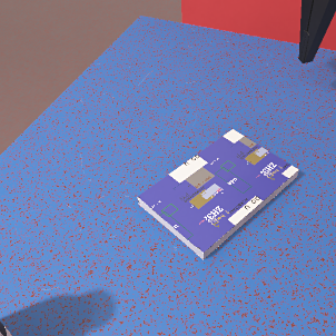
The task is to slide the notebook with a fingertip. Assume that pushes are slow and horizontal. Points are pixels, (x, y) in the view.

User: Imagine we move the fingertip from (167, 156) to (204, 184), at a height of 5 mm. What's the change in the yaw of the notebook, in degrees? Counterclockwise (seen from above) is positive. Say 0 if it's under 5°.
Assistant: 7
